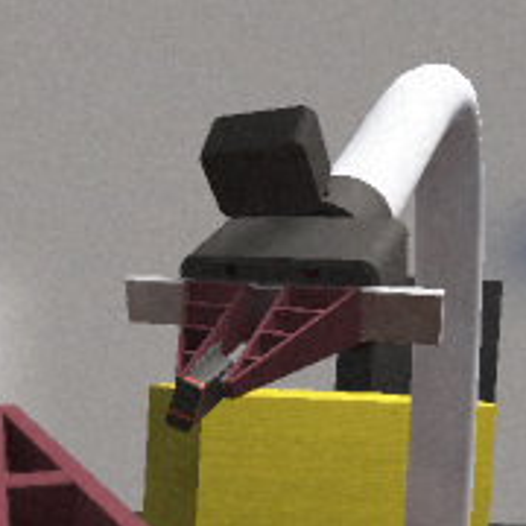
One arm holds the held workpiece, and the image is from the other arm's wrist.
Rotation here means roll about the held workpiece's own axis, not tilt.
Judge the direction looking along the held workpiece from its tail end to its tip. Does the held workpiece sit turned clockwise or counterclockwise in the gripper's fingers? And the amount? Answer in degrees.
18.1° counterclockwise

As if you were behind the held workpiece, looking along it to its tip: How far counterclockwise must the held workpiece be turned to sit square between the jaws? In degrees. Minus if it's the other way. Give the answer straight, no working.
-18.1

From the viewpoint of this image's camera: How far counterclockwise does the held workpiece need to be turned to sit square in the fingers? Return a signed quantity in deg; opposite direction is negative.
+18.1
